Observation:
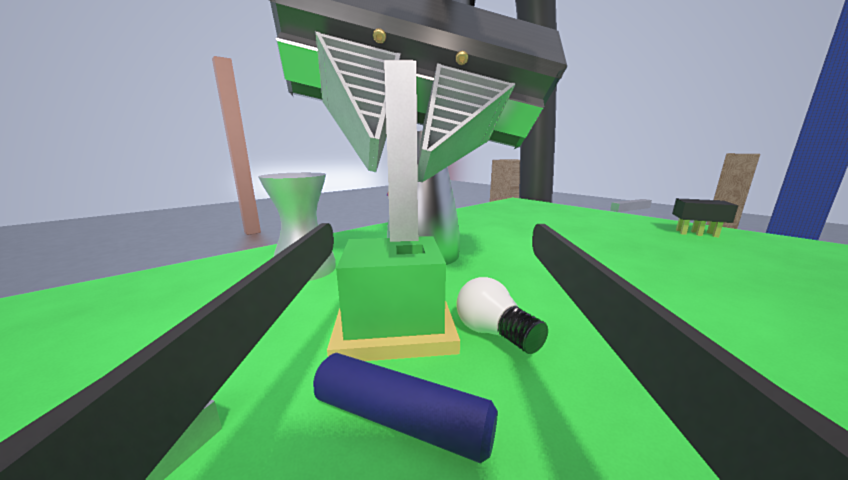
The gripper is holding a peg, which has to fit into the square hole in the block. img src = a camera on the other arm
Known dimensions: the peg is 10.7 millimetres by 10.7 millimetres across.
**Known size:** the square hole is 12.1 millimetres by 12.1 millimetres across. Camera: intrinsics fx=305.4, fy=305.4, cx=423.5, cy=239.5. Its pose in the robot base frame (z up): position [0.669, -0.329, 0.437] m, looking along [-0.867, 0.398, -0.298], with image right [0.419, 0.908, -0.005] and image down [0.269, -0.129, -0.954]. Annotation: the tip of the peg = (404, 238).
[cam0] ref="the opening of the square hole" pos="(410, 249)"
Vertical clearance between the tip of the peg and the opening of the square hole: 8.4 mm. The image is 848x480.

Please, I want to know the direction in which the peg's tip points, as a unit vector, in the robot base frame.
[0.12, -0.05, -0.99]
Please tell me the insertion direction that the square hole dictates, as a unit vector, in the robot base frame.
[0.00, 0.00, -1.00]
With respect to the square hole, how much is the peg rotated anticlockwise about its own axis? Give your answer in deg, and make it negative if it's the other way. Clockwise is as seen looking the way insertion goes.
-2
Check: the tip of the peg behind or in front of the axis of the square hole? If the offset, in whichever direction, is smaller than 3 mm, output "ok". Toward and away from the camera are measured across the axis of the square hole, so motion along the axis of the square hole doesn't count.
In front
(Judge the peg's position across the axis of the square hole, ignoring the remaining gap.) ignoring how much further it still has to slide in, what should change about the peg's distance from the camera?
make it farther
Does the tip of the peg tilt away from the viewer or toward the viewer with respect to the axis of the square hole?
Toward
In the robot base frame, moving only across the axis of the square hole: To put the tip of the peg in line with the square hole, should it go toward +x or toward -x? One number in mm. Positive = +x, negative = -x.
-9.7
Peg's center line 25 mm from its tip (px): (402, 173)
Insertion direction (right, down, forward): [0.00, 0.95, 0.30]
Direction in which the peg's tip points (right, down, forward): [0.01, 0.98, 0.18]
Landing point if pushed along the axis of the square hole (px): (404, 258)
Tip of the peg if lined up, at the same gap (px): (409, 230)
